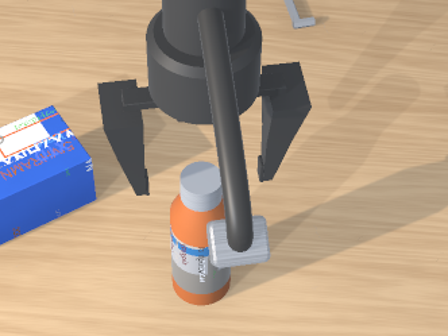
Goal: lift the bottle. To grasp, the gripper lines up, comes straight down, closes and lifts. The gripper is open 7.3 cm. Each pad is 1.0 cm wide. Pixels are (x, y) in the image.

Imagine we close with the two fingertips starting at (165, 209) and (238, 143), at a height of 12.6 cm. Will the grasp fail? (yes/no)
yes
